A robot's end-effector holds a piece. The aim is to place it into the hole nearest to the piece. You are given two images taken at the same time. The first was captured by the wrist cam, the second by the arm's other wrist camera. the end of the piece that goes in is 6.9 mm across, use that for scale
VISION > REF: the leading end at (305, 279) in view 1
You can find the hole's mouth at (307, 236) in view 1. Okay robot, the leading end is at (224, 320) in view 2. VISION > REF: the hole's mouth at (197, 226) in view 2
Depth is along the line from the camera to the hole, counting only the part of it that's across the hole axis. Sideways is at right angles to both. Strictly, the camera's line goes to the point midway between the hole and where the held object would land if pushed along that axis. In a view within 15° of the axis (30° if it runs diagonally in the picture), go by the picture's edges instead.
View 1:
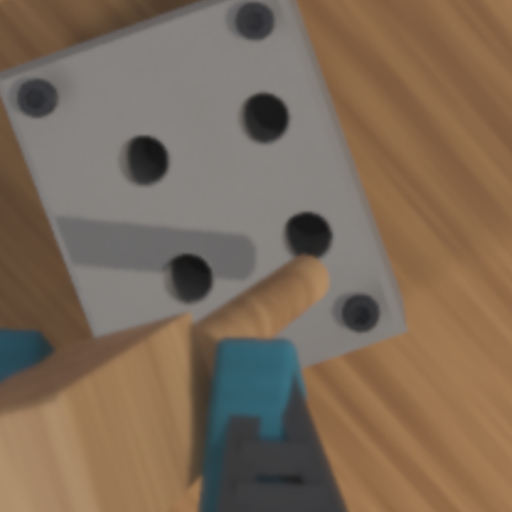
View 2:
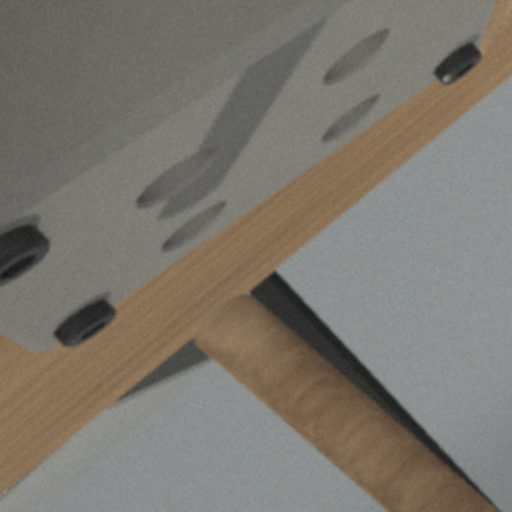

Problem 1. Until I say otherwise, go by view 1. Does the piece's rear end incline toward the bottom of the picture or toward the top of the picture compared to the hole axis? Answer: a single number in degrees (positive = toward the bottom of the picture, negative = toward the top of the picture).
1

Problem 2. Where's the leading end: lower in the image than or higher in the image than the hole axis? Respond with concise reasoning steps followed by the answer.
Leading end at (305, 279), hole at (307, 236)
Gap along the axis ≈ 8.9 mm
Pushed straight in, it lands at (308, 266)
Its miss has a component of 29.8 px toward the bottom of the picture
Scale that way ≈ 6.62 px/mm
Offset = 29.8 / 6.62 = 4.5 mm
=> lower

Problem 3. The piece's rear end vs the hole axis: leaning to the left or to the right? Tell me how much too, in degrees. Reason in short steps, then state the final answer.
Leading end at (305, 279)
50 mm back along its center line: (156, 389)
If it were straight, that would be at (281, 387)
The difference has a component of 126.8 px to the left
At about 10.01 px/mm, that's 126.8 / 10.01 = 12.7 mm
Its rear end leans asin(12.7 / 50) = 15° that way, so its leading end points to the right
=> left, 15 degrees

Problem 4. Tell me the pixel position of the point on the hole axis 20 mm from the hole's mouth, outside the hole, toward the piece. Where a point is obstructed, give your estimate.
(299, 263)

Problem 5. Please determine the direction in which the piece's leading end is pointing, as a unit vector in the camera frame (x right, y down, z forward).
[0.23, -0.11, 0.97]

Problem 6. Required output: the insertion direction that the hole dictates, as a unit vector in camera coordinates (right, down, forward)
[-0.03, -0.10, 0.99]

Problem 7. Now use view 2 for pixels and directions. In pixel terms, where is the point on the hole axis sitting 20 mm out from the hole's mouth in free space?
(341, 379)

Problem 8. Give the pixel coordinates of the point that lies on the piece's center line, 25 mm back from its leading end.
(417, 488)

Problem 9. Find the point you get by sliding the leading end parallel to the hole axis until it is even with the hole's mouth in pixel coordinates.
(157, 250)

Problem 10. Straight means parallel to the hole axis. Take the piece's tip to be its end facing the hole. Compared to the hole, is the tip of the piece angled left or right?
Left.

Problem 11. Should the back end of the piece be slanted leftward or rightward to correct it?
It should be slanted leftward.
